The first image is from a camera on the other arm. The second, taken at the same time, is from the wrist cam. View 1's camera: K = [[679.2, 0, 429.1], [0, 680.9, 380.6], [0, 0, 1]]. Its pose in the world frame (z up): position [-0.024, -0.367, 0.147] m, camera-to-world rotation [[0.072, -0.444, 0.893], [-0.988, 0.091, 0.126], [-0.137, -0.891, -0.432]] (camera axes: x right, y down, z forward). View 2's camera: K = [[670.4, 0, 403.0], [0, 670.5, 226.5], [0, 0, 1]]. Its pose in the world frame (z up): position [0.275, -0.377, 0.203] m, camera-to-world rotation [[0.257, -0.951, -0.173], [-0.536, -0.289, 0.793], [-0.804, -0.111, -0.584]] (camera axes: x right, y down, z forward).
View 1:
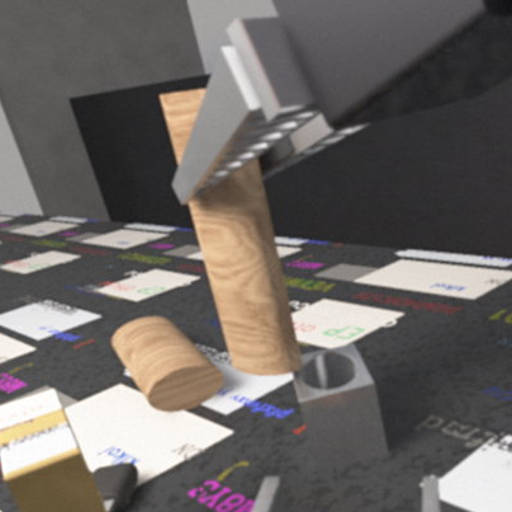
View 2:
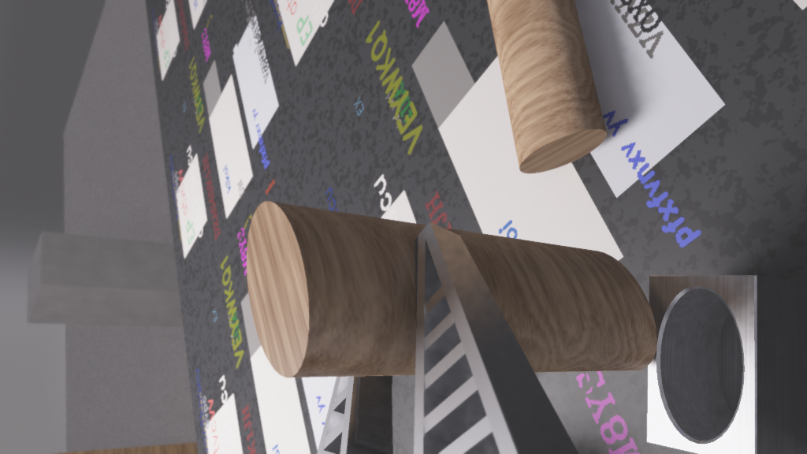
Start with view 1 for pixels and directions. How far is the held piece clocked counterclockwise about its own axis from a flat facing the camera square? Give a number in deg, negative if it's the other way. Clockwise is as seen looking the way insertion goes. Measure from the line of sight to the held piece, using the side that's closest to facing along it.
35
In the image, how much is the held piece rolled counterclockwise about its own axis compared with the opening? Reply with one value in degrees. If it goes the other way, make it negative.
36
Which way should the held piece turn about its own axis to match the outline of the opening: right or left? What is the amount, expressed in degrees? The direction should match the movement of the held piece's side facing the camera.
left, 36°
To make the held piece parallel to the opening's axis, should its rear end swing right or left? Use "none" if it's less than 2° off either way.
none
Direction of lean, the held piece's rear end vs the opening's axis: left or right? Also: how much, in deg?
right, 1°
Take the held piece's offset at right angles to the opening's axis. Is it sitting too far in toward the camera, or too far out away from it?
Too far out away from it
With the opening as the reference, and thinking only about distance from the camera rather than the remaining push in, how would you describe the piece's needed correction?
Closer to the camera
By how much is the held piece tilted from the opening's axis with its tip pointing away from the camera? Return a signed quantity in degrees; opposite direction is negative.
0
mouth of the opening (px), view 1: [328, 369]
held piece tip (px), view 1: [266, 363]
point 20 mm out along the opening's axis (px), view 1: [318, 325]
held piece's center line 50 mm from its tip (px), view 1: [238, 248]
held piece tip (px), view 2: [612, 308]
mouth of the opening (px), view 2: [697, 363]
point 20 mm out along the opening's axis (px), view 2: [653, 364]
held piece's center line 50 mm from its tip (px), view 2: [489, 299]
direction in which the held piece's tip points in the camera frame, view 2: [0.79, 0.12, 0.60]
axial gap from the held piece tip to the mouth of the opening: 3.8 mm
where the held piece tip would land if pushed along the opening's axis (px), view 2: [620, 308]
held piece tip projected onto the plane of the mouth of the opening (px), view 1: [268, 371]
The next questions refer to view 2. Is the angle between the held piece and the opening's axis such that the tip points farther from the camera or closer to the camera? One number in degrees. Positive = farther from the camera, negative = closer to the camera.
1
